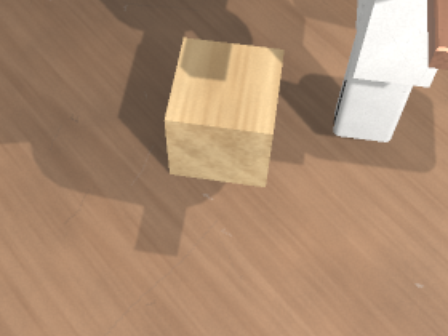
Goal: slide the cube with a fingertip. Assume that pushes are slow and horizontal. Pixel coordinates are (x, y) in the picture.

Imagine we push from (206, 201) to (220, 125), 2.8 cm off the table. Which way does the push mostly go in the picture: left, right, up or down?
up

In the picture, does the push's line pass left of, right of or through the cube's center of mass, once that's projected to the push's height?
Through it

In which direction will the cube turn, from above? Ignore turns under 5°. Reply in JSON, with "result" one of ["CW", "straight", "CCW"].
{"result": "straight"}
